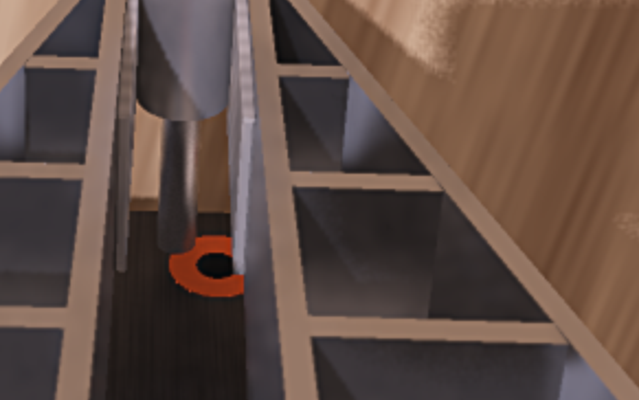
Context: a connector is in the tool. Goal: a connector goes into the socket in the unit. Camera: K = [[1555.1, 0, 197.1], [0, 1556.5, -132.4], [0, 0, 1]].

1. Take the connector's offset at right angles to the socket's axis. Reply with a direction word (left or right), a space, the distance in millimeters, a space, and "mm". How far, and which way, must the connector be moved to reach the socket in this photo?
right 4.3 mm

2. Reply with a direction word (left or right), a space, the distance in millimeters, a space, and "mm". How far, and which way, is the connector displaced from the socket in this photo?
left 4.3 mm

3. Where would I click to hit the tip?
(175, 246)

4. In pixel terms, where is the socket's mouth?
(216, 265)

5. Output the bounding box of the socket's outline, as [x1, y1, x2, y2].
[195, 252, 237, 279]

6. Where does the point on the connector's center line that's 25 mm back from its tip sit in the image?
(185, 32)

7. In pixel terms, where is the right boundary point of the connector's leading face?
(189, 247)

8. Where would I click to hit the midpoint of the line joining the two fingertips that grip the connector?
(184, 31)

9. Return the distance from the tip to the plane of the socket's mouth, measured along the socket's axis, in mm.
2.2 mm

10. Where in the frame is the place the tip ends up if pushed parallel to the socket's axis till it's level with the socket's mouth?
(175, 264)
